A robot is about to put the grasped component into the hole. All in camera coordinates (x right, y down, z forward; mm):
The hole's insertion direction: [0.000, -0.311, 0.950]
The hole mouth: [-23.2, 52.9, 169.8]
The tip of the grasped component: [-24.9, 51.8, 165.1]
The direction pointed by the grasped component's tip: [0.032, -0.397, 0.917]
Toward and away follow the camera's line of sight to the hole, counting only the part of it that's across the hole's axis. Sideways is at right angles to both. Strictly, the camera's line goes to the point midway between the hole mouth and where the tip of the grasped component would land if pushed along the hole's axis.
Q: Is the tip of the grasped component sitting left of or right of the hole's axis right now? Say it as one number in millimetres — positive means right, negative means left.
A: -2
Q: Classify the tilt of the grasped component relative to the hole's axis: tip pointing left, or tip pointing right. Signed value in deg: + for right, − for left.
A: 1
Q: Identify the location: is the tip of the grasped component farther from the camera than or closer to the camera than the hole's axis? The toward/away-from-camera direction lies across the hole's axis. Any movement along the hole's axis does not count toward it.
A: closer
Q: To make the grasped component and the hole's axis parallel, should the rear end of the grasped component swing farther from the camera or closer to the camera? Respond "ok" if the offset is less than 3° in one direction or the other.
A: closer
